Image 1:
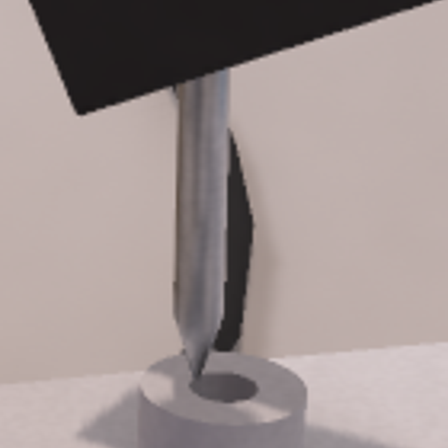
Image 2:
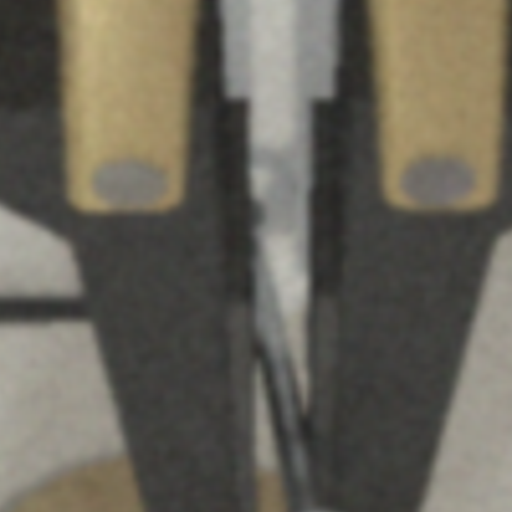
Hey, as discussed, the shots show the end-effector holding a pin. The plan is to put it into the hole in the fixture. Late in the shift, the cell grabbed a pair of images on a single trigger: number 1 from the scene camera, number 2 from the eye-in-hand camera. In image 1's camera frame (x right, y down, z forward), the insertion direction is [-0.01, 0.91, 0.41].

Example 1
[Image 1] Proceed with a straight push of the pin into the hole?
No. Swing the pin's tail end 2.3° right and 5.1° away from the camera, pivoting on its tip. Move the pin 2 mm right and 1 mm toward the camera. Then guide it straight in.
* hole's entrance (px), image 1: (223, 387)
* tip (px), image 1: (196, 377)
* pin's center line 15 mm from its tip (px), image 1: (202, 169)
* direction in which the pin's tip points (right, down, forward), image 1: [0.04, 0.87, 0.49]
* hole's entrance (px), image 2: (246, 213)
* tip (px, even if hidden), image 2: (247, 230)
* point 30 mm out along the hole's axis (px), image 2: (242, 351)
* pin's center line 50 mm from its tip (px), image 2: (303, 493)
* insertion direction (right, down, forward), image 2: [-0.01, -0.53, 0.85]
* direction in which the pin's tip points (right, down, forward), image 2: [-0.10, -0.52, 0.85]
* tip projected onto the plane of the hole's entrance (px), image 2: (247, 229)
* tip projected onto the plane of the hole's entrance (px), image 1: (196, 379)
